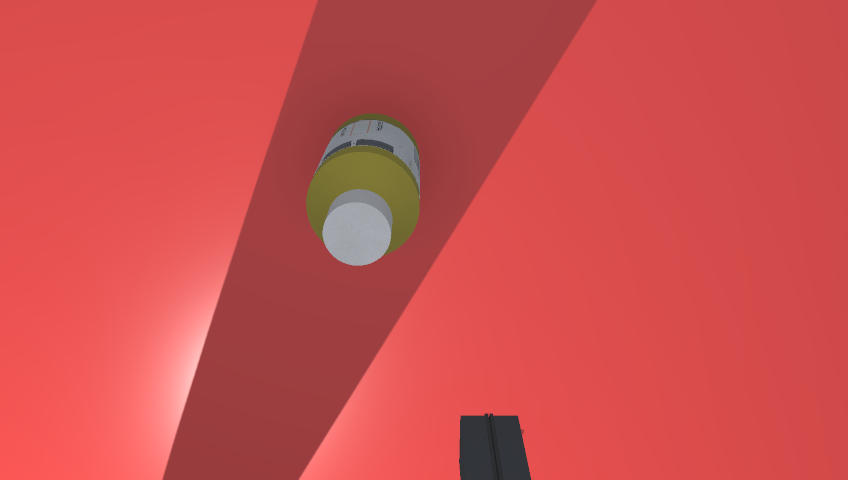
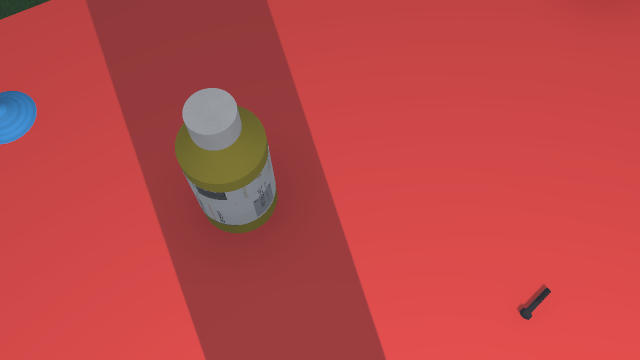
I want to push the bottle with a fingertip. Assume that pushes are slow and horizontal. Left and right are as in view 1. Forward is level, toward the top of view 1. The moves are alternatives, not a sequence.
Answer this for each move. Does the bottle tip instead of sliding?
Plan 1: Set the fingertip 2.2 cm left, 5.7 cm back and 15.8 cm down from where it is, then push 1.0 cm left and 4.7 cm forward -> Yes.
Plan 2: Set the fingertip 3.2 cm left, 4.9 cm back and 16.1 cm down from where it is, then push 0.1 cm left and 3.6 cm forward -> Yes.
